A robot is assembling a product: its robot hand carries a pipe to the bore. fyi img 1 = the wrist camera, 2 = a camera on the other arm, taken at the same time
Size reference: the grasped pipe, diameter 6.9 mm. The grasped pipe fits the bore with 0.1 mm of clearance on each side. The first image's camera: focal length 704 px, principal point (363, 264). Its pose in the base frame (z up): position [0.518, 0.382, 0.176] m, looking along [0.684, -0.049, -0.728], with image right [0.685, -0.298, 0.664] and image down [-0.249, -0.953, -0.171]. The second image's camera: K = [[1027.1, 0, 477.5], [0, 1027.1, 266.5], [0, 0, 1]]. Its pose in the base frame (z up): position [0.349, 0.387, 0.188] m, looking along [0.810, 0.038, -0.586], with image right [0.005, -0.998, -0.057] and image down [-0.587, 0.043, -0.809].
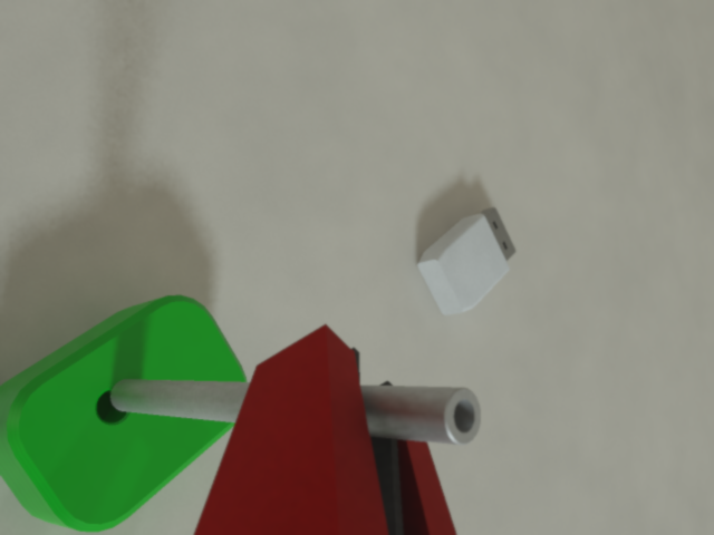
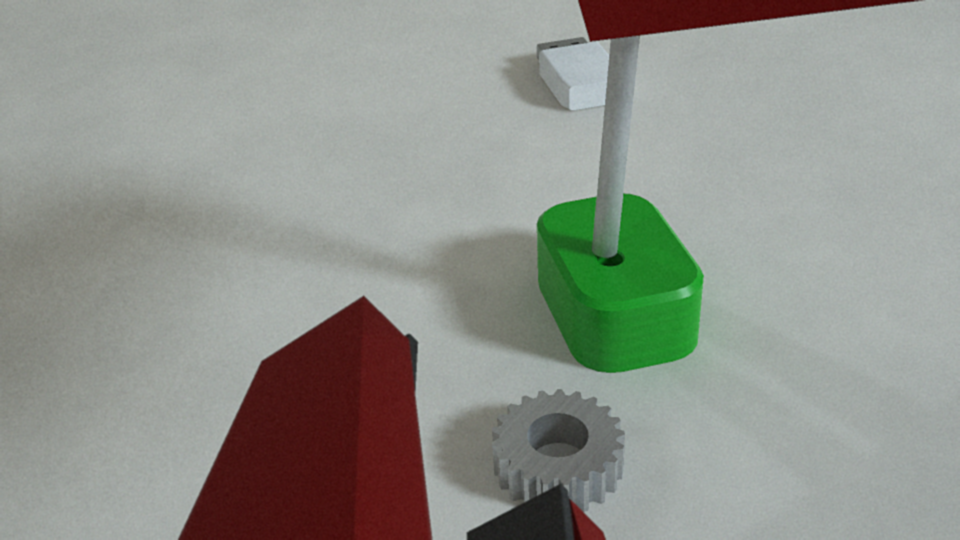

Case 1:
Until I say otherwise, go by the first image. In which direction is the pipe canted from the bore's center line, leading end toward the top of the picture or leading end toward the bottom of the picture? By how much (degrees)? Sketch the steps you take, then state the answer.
Leading end at (126, 395)
50 mm back along its center line: (254, 403)
If it were straight, that would be at (250, 384)
The difference has a component of 18.7 px toward the bottom of the picture
At about 6.02 px/mm, that's 18.7 / 6.02 = 3.1 mm
Its tail end leans asin(3.1 / 50) = 4° that way, so its leading end points toward the top of the picture
So: 4° up
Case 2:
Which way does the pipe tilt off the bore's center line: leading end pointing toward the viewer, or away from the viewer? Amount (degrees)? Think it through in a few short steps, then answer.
If it were straight, the pipe would be seen about 23° from end-on
It's seen about 25° from end-on
Its tail end leans 25 - 23 = 2° away from the viewer, so its leading end points toward the viewer
So: 2° toward
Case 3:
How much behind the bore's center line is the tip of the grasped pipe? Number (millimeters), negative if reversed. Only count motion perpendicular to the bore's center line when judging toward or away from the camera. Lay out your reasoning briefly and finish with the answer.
The first image: leading end at (126, 395), bore at (113, 406)
The second image: leading end at (604, 250), bore at (609, 257)
Let g be the gap along the axis, d the offset away from the first image's camera, and s the offset downward in the first image
s ≈ -2.1 mm
In the first image it looks 2.6 mm out along the axis: 0.38 g + 0.92 d + 0.02 s = 2.6
In the second image it looks 2.1 mm out along the axis: 0.81 g + 0.57 d - 0.12 s = 2.1
Solving: g = 0.4 mm, d = 2.7 mm
So: 2.7
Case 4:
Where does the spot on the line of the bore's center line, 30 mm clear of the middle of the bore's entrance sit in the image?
(179, 402)
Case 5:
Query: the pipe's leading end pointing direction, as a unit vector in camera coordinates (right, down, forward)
[-0.68, 0.11, 0.73]
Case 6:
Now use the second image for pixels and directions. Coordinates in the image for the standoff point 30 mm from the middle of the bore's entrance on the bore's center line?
(612, 162)
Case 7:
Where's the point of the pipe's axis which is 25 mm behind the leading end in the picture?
(612, 172)
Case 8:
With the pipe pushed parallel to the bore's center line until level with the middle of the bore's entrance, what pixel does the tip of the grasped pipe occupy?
(604, 251)
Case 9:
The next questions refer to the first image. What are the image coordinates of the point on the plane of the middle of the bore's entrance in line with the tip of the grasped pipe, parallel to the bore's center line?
(125, 395)
